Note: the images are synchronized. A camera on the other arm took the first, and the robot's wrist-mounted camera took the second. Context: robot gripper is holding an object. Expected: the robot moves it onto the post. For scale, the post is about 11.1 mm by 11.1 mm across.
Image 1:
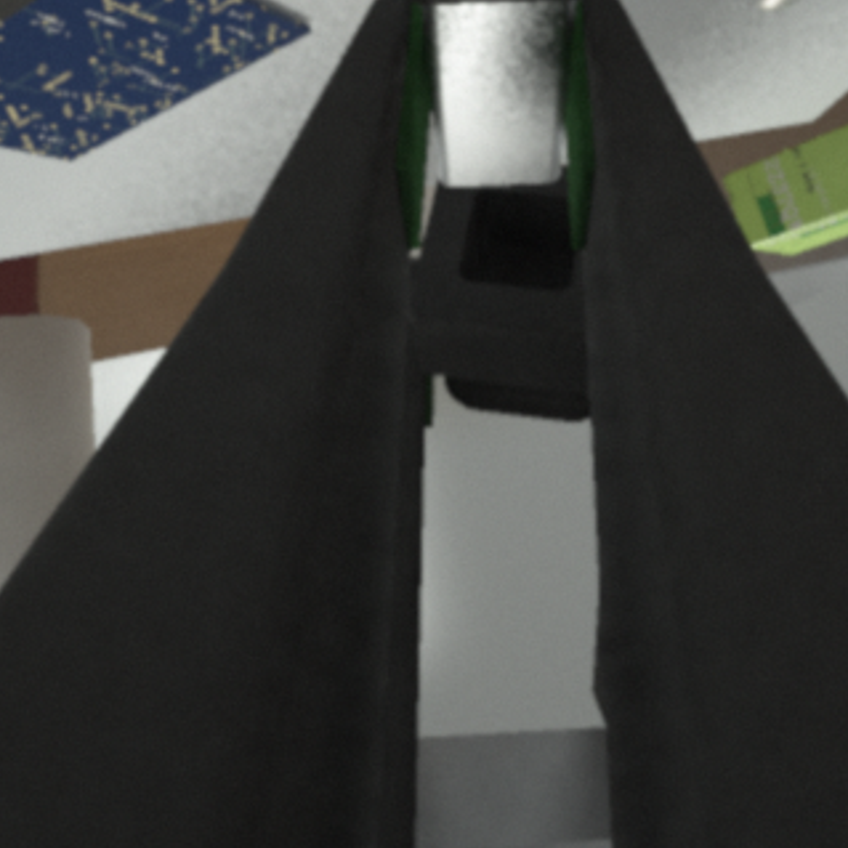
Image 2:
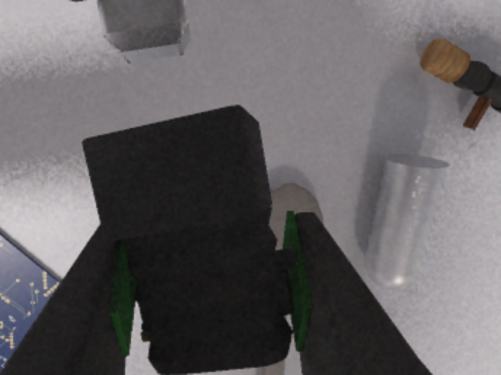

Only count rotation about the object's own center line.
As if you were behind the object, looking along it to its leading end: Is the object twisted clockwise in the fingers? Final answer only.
No

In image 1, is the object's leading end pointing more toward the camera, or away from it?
Toward

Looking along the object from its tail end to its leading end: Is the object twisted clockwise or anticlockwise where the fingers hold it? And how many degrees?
12 deg anticlockwise
